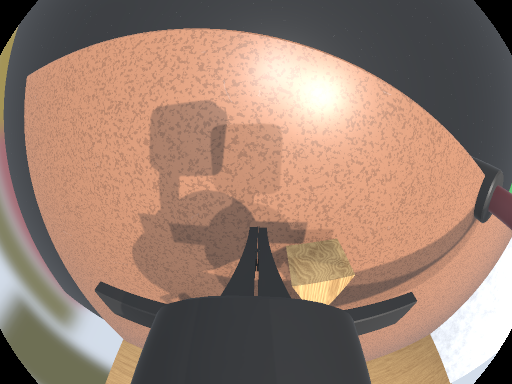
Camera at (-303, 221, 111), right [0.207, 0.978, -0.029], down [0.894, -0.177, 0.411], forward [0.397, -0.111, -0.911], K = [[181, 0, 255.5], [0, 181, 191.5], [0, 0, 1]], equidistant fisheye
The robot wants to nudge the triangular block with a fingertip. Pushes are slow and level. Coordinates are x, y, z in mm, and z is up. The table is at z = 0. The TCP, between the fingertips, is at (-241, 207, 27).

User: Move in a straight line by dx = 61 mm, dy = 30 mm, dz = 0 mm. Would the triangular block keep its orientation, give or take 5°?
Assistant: No.

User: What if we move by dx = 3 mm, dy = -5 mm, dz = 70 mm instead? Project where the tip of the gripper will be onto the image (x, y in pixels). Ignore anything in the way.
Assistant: (240, 360)

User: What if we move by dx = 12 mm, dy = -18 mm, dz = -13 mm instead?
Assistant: (236, 239)

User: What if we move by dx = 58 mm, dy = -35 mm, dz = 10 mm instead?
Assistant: (228, 302)

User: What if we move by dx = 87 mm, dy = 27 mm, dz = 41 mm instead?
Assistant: (314, 342)

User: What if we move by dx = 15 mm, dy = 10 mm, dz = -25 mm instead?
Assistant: (275, 226)

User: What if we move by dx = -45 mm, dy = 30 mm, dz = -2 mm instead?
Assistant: (300, 145)
